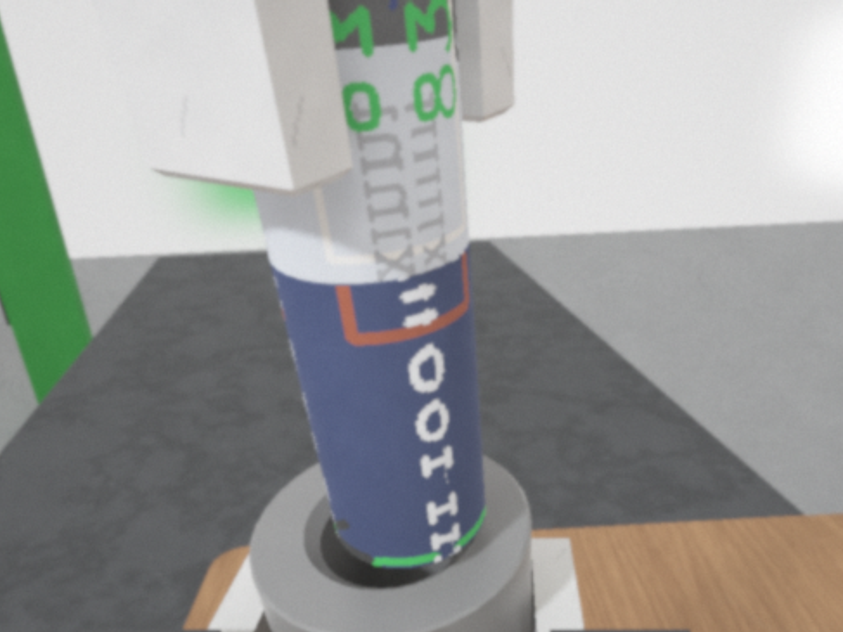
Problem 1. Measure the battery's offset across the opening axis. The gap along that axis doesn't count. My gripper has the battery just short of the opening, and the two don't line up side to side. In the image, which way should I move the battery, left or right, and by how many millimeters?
Left, 2.5 mm
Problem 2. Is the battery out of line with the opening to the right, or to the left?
right
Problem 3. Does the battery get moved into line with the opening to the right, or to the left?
left
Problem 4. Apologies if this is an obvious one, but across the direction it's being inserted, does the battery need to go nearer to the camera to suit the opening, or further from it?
further
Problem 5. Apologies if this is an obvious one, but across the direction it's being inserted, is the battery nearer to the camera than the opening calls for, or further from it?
nearer
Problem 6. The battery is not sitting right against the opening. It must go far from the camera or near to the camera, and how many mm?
Far from the camera, by 2.1 mm.
